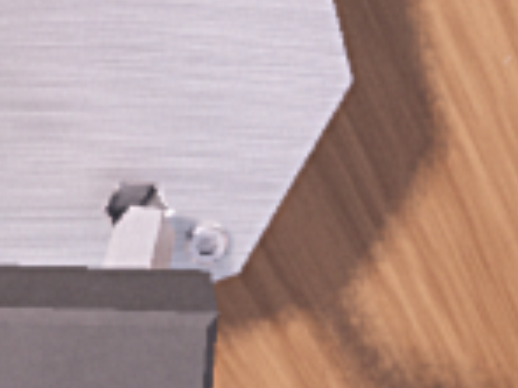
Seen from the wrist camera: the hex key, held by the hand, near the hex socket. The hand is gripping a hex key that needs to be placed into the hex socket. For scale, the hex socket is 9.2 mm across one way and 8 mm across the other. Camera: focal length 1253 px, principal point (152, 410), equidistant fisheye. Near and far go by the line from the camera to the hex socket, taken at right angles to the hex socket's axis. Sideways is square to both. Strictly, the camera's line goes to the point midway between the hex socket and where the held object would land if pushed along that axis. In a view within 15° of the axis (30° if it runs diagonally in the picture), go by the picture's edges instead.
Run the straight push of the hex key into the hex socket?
No. Swing the hex key's back end 19.9 degrees to the right, pivoting on its tip. Turn it 2.3 degrees clockwise, as seen from its back end. Then guide it straight in.
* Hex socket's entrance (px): (137, 210)
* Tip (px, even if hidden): (145, 228)
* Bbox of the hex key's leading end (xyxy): [120, 207, 170, 249]
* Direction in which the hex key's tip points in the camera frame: [0.13, -0.64, 0.76]
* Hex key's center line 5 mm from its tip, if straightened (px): (152, 244)
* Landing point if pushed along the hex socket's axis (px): (137, 211)
